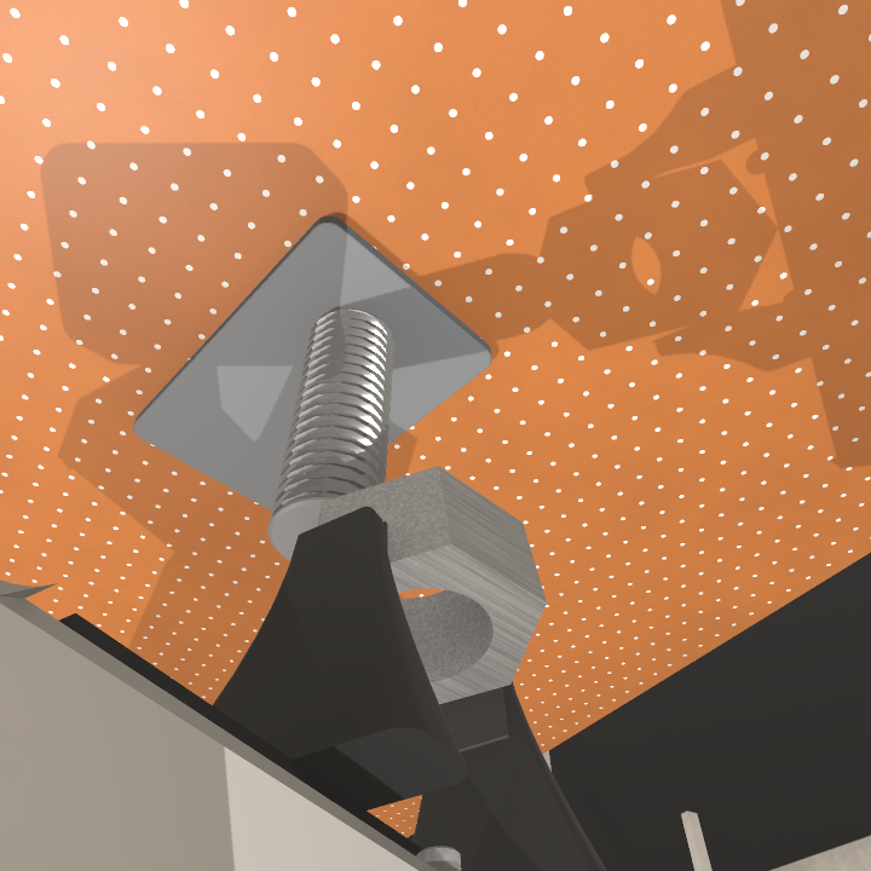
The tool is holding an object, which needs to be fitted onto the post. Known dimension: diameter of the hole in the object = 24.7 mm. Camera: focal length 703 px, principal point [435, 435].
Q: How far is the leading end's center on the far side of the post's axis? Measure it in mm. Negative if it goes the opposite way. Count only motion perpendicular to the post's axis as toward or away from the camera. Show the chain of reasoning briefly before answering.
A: Leading end at [413, 554], post at [324, 539]
Gap along the axis ≈ 6.8 mm
Pushed straight on, it lands at [413, 527]
Its miss has a component of 17.7 px toward the camera
Scale that way ≈ 3.13 px/mm
Offset = 17.7 / 3.13 = 5.7 mm
Answer: -5.7

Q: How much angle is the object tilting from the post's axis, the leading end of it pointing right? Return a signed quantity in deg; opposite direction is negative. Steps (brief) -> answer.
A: Leading end at [413, 554]
20 mm back along its center line: [421, 636]
If it were straight, that would be at [411, 646]
The difference has a component of 8.8 px right
At about 5.76 px/mm, that's 8.8 / 5.76 = 1.5 mm
Its rear end leans asin(1.5 / 20) = 4° that way, so its leading end points left
Answer: -4

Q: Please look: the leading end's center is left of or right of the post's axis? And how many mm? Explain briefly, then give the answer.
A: Leading end at [413, 554], post at [324, 539]
Gap along the axis ≈ 6.8 mm
Pushed straight on, it lands at [413, 527]
Its miss has a component of 87.8 px right
Scale that way ≈ 4.92 px/mm
Offset = 87.8 / 4.92 = 17.8 mm
Answer: Right, 17.8 mm

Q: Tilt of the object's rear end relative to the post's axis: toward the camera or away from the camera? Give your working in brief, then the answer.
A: Leading end at [413, 554]
20 mm back along its center line: [421, 636]
If it were straight, that would be at [411, 646]
The difference has a component of 9.0 px toward the camera
At about 3.13 px/mm, that's 9.0 / 3.13 = 2.9 mm
Its rear end leans asin(2.9 / 20) = 8° that way, so its leading end points away from the camera
Answer: Toward

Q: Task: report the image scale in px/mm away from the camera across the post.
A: 3.1

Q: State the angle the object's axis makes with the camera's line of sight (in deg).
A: 45 deg

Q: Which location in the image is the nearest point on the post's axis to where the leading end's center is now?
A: [321, 566]
